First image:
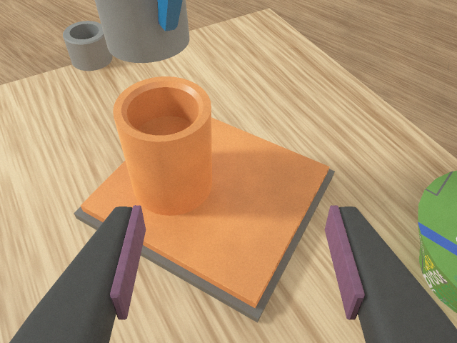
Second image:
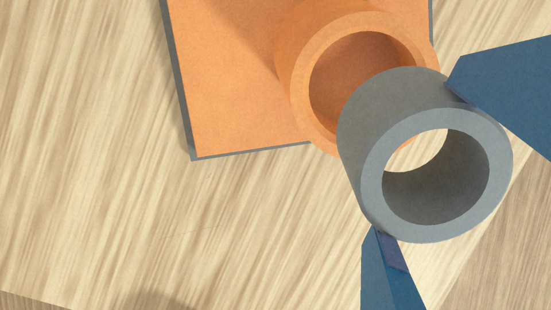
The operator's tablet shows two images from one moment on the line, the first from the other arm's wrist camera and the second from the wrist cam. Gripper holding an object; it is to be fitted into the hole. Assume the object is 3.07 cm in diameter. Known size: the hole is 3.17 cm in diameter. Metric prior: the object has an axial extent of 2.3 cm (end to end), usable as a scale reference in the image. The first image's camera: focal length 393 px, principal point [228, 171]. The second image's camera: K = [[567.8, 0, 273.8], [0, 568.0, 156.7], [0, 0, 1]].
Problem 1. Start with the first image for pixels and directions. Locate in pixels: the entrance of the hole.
[162, 106]

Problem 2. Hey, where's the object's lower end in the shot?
[148, 40]

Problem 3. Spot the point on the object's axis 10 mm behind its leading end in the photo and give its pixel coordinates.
[144, 15]

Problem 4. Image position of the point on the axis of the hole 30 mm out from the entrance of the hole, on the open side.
[154, 46]

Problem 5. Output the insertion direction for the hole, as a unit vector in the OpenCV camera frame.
[-0.03, 0.63, 0.77]

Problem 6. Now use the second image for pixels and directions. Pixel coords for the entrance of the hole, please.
[366, 89]

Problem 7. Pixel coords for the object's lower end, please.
[403, 131]

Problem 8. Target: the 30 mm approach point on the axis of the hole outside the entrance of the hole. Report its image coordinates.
[396, 122]

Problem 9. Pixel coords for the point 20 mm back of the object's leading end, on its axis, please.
[430, 171]

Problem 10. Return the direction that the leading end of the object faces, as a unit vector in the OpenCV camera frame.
[-0.06, -0.43, 0.90]

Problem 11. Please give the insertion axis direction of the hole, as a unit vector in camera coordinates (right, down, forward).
[-0.08, -0.36, 0.93]

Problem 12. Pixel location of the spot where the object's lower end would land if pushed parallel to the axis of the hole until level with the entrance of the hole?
[369, 95]

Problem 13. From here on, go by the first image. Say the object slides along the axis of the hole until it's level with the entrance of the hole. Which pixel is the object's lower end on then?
[158, 106]

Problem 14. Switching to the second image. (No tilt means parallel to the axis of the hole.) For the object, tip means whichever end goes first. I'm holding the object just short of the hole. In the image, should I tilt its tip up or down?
Down

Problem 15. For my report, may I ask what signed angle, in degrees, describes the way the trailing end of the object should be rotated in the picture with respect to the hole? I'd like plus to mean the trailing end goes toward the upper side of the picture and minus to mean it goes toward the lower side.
+4°

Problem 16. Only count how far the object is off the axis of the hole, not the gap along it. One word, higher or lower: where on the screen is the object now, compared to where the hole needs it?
lower

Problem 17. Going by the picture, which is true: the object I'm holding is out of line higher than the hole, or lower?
lower

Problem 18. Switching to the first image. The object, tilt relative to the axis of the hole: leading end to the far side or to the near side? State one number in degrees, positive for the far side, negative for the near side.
-4

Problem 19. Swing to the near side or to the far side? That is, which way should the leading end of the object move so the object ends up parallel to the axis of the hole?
far side
